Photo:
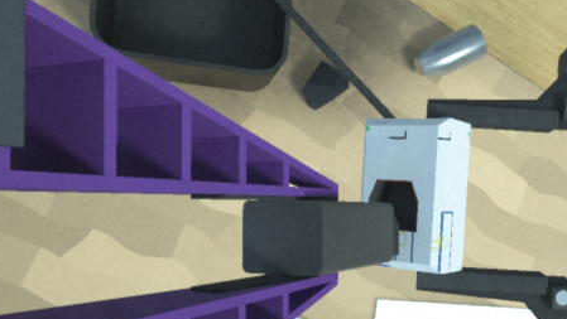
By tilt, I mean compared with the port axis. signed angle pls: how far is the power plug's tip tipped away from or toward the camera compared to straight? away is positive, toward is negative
+9.2°
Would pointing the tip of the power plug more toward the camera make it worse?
No
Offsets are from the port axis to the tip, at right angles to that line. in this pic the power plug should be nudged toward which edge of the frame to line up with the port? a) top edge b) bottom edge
a
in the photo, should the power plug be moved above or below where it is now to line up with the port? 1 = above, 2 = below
1
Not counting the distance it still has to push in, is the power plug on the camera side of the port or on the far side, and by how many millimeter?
On the far side, 1 mm.
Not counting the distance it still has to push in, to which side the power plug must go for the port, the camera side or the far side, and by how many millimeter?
To the camera side, 1 mm.
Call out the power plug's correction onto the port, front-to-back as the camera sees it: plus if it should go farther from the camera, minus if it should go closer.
-1 mm
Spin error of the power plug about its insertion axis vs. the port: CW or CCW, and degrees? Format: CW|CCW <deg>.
CCW 3.2
